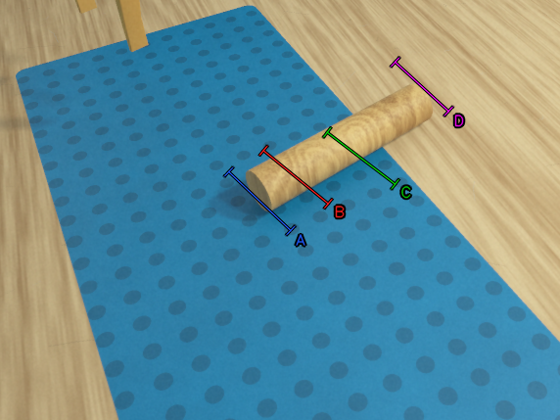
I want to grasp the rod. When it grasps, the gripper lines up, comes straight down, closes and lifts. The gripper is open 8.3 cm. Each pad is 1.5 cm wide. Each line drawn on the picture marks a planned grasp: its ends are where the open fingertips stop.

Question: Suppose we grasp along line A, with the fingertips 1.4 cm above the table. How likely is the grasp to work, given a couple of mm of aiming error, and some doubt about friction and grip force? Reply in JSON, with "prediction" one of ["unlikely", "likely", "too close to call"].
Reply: {"prediction": "likely"}
